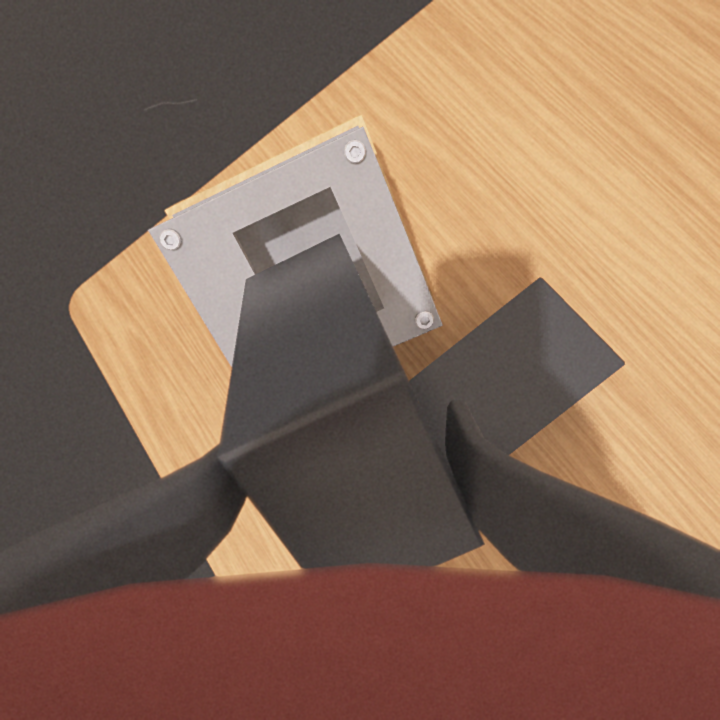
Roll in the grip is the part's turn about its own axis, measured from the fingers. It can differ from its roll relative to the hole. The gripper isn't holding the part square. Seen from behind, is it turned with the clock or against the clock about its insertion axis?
It's turned against the clock.
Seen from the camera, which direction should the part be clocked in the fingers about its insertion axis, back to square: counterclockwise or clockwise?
clockwise
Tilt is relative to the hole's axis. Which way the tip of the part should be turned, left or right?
It should be turned to the right.
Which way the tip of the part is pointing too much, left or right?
It points too much to the left.
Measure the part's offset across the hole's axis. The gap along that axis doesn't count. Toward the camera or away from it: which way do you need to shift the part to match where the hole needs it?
Toward
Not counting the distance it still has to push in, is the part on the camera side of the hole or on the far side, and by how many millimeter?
On the far side, 7.2 mm.
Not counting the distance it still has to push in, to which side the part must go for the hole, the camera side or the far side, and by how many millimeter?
To the camera side, 7.2 mm.
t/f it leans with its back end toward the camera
false
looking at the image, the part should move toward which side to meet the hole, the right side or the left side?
the left side
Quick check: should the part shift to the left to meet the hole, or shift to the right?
It should shift to the left.
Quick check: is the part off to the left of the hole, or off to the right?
It's off to the right.
